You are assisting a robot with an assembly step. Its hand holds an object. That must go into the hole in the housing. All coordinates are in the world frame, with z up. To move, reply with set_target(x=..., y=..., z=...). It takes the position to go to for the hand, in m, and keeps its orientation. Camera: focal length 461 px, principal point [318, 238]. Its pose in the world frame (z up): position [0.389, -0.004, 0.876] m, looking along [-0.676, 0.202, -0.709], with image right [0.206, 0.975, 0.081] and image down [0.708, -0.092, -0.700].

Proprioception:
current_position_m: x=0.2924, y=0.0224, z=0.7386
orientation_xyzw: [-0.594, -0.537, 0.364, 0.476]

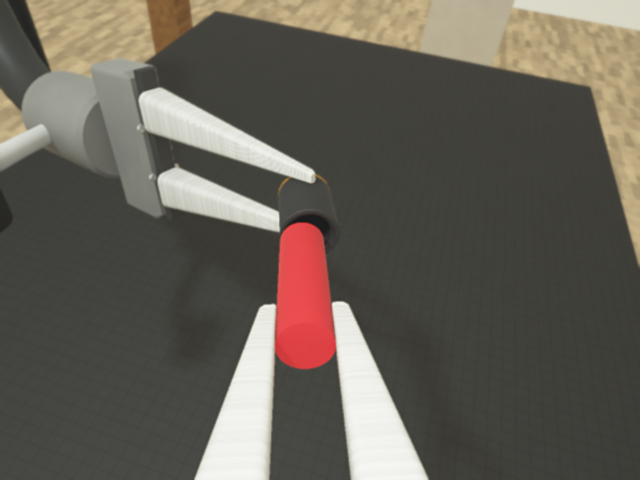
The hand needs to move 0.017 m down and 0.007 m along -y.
set_target(x=0.2924, y=0.0154, z=0.7216)
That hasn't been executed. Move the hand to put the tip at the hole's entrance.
set_target(x=0.2895, y=0.0266, z=0.7396)
